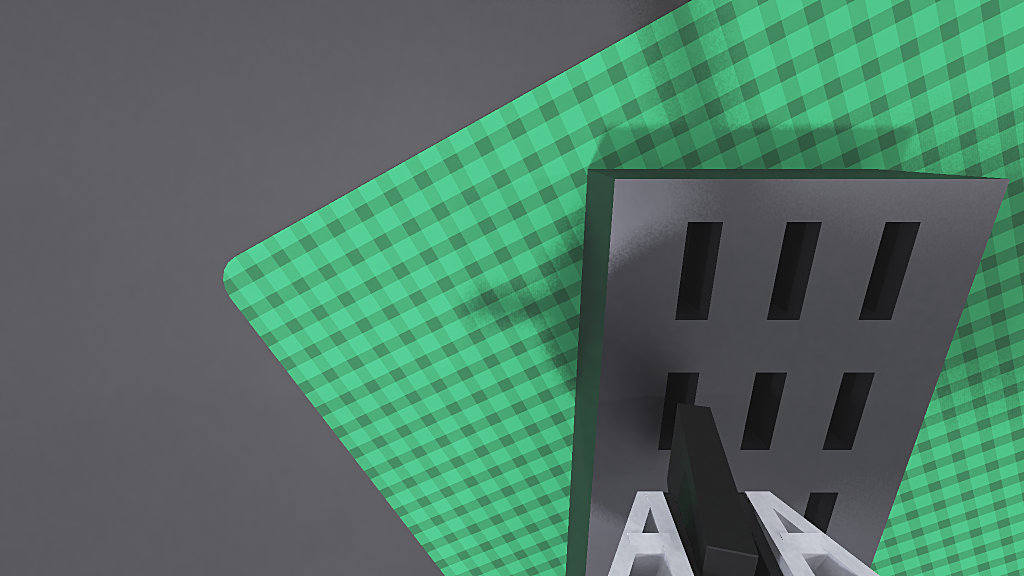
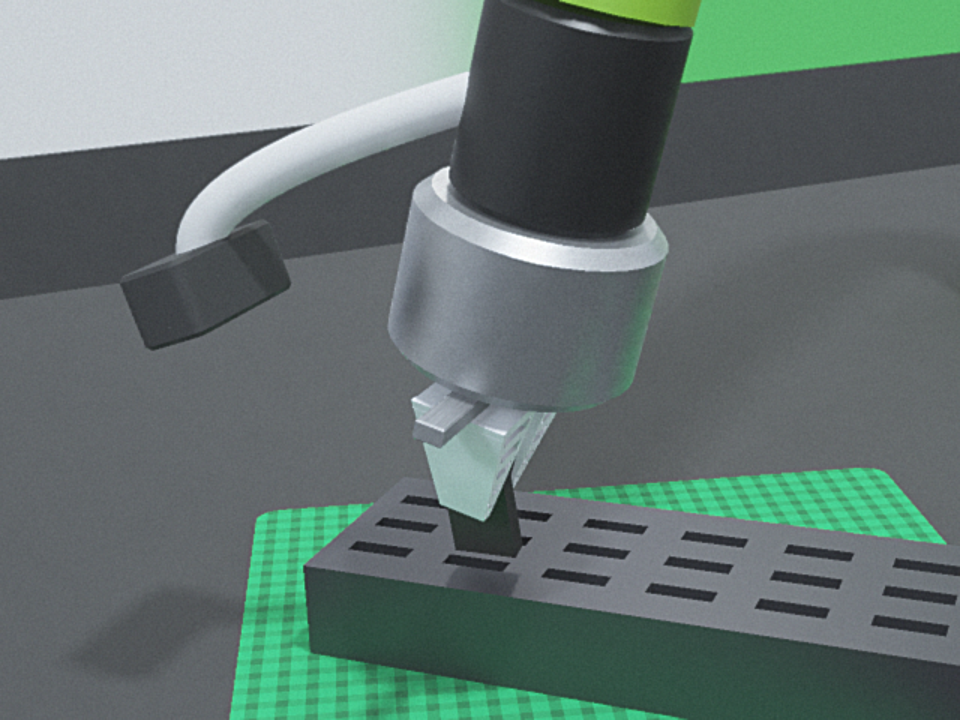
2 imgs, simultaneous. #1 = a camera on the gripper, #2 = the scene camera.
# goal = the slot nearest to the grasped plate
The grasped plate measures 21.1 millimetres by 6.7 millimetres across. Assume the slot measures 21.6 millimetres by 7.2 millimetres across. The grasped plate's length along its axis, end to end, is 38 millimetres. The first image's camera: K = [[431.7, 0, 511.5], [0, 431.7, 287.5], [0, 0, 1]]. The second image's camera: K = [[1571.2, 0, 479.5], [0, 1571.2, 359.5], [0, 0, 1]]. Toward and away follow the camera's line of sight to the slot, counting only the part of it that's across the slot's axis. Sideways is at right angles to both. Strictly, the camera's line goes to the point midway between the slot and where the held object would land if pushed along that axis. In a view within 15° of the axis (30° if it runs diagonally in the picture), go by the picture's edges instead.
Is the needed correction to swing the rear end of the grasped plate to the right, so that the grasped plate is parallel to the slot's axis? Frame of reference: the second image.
yes

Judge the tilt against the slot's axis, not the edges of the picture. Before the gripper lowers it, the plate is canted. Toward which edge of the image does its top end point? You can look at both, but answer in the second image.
Left

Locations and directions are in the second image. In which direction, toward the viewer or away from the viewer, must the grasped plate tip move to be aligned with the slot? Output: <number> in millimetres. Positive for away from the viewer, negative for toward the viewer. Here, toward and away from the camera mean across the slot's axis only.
1.3

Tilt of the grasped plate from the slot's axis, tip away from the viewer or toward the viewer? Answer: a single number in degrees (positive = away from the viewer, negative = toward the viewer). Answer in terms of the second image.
13

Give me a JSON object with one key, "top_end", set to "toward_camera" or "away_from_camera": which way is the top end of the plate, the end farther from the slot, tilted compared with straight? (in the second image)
{"top_end": "toward_camera"}

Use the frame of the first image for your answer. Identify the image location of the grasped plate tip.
(687, 444)

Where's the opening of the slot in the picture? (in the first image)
(678, 412)

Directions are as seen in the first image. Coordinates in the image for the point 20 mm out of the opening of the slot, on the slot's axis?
(715, 474)

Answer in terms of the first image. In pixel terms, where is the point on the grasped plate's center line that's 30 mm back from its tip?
(711, 560)

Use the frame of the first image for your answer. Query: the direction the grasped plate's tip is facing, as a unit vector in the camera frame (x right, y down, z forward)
[0.24, -0.30, 0.92]

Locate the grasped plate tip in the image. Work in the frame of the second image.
(489, 548)

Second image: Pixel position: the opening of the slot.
(476, 562)

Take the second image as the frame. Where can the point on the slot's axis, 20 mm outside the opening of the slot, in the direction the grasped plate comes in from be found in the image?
(473, 506)

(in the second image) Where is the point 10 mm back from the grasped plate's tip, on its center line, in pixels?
(484, 523)

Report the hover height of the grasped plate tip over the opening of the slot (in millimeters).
5.6 mm

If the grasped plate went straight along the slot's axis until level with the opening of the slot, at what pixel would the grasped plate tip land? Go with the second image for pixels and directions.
(489, 563)

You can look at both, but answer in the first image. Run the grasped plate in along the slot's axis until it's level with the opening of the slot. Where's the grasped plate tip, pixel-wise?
(678, 429)

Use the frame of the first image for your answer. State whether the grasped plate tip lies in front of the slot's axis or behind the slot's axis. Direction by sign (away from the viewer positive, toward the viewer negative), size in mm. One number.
4.3

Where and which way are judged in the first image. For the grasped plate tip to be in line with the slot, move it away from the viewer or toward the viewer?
toward
